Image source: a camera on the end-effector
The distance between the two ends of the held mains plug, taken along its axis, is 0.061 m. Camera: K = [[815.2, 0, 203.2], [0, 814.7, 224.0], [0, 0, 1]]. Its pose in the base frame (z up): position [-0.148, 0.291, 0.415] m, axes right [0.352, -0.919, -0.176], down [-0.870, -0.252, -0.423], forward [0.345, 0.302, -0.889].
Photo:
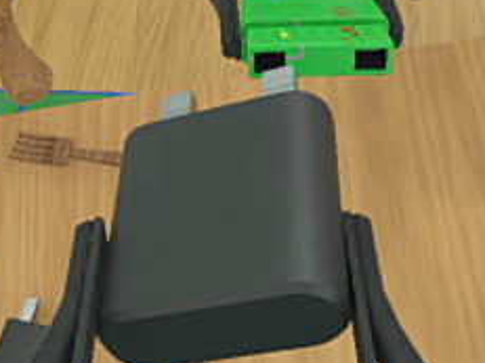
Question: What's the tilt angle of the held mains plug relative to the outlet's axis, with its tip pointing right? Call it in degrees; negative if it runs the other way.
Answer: 4
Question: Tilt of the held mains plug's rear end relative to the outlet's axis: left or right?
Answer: left
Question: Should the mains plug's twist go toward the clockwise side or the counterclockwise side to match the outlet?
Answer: clockwise
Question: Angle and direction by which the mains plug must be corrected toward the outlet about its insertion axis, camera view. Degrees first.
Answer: 16° clockwise
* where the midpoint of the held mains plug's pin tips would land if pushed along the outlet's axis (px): [230, 72]
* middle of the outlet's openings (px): [320, 60]
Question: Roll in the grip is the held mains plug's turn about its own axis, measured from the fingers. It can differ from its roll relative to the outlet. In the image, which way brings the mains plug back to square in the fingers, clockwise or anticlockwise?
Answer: clockwise
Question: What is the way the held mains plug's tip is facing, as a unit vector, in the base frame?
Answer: [0.90, 0.34, -0.26]
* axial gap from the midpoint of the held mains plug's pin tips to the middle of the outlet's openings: 10.3 mm
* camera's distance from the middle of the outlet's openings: 18.4 cm
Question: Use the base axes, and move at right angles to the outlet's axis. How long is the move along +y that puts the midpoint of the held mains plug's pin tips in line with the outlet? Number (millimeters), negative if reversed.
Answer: -18.1
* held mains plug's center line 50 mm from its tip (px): [221, 277]
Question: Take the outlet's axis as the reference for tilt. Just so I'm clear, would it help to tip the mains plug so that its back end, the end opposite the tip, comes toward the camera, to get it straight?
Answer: Yes
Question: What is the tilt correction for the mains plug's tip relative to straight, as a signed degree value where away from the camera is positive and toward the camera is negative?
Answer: +22°
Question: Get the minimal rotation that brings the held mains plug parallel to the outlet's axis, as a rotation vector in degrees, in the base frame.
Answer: [-7, 21, 4]
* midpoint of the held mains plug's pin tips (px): [229, 86]
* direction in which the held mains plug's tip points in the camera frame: [0.05, -0.76, 0.64]
